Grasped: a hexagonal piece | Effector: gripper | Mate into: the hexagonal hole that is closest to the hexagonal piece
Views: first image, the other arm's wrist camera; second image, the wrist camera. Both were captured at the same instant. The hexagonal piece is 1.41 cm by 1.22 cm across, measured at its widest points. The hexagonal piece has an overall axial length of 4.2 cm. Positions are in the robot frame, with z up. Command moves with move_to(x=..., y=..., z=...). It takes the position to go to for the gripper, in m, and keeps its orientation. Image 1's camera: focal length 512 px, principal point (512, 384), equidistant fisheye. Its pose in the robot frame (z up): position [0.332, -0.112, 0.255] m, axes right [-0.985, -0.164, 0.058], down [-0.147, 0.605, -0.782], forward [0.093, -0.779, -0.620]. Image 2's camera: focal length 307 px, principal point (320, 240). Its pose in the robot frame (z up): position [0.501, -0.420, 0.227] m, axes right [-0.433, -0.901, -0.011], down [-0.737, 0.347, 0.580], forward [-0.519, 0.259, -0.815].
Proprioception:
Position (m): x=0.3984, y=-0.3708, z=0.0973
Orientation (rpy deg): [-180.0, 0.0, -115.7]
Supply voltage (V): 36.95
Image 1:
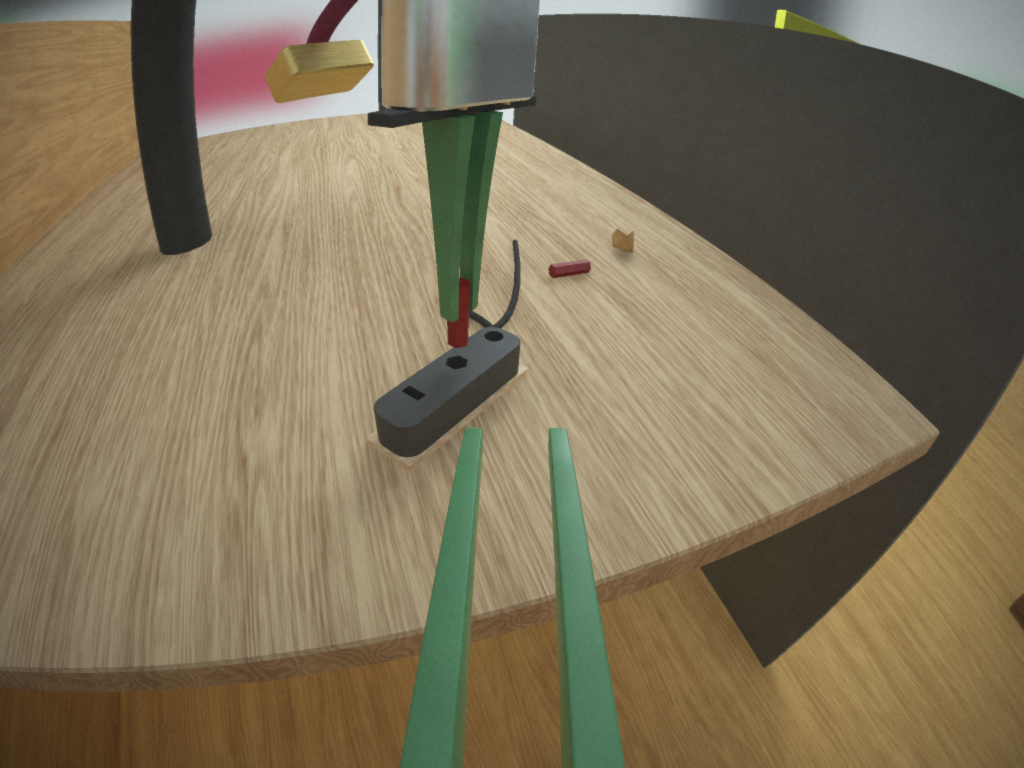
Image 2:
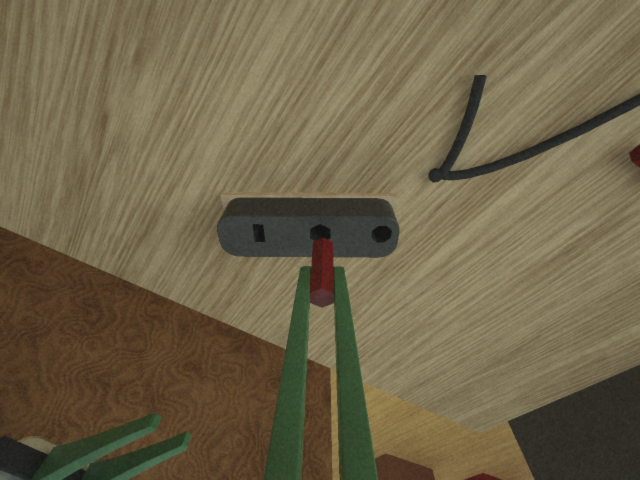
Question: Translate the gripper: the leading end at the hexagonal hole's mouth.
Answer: move_to(x=0.3989, y=-0.3690, z=0.0827)
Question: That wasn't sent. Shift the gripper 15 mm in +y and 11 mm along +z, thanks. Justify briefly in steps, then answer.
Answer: Now at x=0.3984, y=-0.3708, z=0.0973
Move by x=0.0000, y=0.0150, z=0.0110
x: 0.3984 + 0.0000 = 0.3984
y: -0.3708 + 0.0150 = -0.3558
z: 0.0973 + 0.0110 = 0.1083
=> move_to(x=0.3984, y=-0.3558, z=0.1083)
